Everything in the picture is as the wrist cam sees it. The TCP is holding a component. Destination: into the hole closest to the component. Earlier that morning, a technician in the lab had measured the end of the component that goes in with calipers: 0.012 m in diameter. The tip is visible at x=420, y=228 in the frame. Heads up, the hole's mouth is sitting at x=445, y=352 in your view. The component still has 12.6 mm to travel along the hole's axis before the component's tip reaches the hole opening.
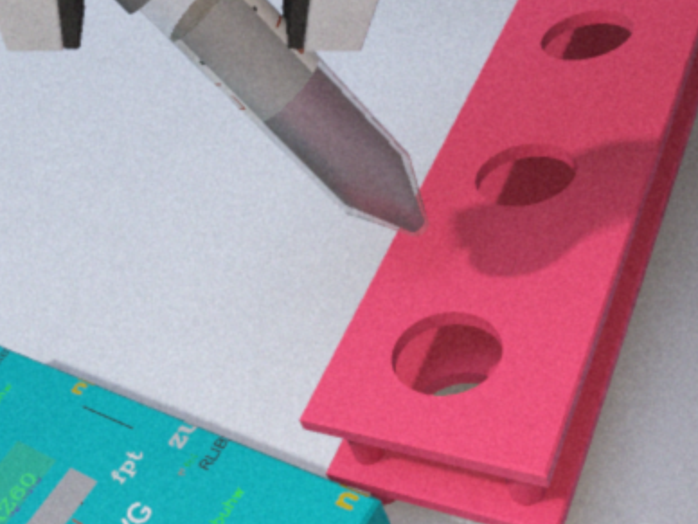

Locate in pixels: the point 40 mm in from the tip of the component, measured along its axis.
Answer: x=233, y=35
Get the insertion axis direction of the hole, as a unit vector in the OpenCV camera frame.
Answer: [0.38, 0.64, 0.67]
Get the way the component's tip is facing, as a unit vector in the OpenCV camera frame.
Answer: [0.71, 0.56, 0.41]
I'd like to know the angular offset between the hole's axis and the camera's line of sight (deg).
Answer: 41 deg
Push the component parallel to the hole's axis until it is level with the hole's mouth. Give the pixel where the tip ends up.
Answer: x=435, y=287
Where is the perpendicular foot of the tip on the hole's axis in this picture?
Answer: x=429, y=294
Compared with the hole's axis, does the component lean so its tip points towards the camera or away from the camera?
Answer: Towards
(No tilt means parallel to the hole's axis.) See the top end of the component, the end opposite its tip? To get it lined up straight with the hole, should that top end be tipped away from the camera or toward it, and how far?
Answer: Toward the camera, 7 degrees.
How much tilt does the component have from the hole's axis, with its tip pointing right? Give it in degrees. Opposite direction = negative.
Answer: 24
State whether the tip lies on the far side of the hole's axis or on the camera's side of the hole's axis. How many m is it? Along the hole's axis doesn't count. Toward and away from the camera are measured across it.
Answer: Far side, 0.014 m
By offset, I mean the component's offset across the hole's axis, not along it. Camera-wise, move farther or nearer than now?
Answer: Nearer
